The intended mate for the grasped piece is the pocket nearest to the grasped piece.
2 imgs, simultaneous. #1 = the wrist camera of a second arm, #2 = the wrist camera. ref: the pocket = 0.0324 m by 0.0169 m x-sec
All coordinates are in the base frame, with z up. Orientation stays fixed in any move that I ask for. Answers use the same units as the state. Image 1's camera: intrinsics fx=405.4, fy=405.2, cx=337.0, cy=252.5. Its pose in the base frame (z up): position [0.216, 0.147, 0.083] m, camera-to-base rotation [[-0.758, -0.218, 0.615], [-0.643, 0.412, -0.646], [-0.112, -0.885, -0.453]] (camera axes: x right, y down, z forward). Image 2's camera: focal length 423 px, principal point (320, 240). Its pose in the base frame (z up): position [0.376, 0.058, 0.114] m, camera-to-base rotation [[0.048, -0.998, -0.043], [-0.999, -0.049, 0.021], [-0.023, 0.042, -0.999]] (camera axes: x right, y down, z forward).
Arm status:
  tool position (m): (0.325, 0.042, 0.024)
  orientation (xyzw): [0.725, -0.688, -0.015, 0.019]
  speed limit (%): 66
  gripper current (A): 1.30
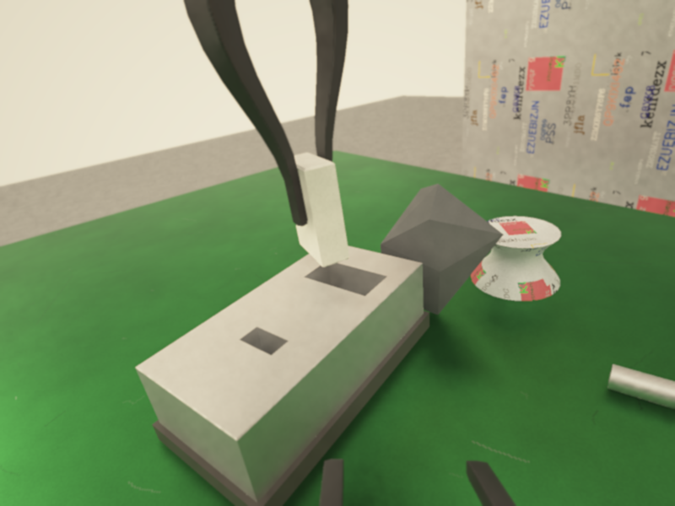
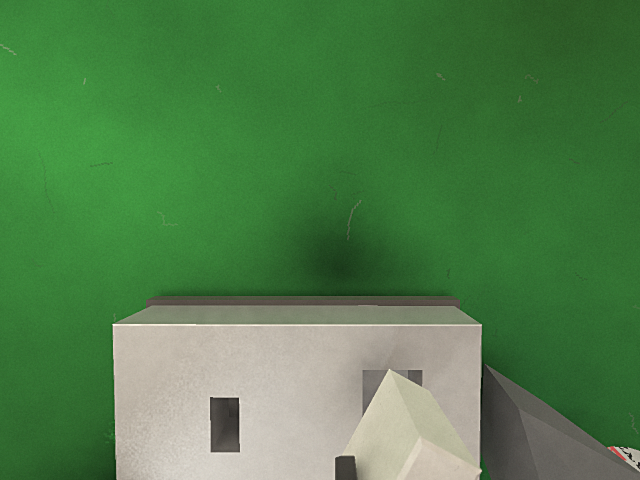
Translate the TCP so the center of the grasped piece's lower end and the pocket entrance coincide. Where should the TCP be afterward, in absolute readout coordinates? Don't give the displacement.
(0.319, 0.038, 0.012)
